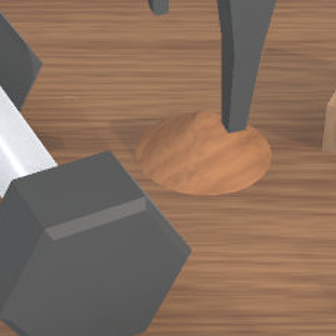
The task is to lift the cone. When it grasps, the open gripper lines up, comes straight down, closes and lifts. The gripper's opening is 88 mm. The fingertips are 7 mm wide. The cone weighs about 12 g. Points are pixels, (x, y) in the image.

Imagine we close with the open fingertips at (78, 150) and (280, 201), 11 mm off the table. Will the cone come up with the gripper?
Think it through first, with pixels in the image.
Way in: clear.
Between the pads: nothing. They close 10 mm short of it.
Answer: No
